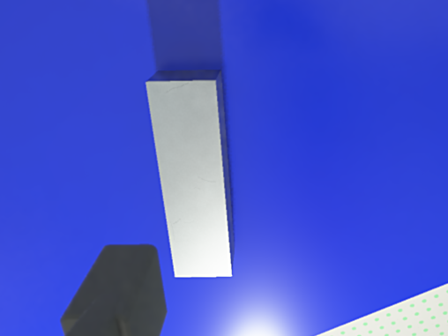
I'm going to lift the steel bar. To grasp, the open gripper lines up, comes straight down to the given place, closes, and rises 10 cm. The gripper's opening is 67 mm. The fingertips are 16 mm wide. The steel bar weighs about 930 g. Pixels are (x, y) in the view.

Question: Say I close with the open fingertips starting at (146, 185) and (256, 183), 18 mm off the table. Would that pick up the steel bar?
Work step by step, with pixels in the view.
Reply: Way in: clear.
The fingers overlap it by 6 mm from their tips.
Width at the pads: 36 mm
Once gripped, the pads press on it head-on.
Weight: about 930 g
Center of mass: (196, 179), 1 mm horizontally from the middle of where it's gripped
The pads can hold that.
Answer: Yes
